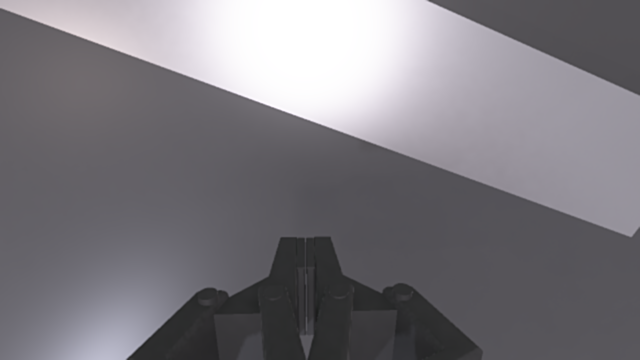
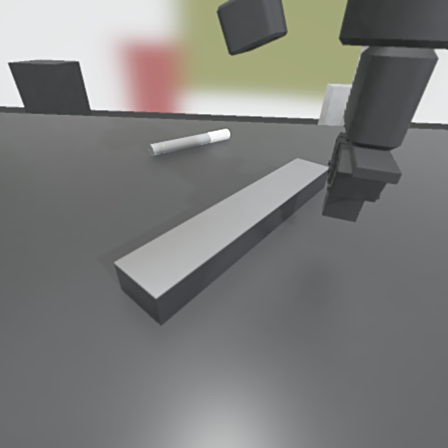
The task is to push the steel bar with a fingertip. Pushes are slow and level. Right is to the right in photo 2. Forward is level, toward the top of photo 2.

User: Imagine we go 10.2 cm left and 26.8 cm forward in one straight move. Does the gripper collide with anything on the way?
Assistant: No.
